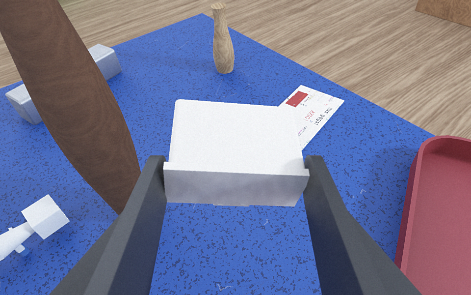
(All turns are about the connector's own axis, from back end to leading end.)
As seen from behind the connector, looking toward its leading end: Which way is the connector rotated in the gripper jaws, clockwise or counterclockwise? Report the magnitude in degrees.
7.8° clockwise
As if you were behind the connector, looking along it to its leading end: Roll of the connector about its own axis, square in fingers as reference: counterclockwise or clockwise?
Clockwise
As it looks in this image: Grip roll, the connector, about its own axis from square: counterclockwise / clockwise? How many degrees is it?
7.8° clockwise
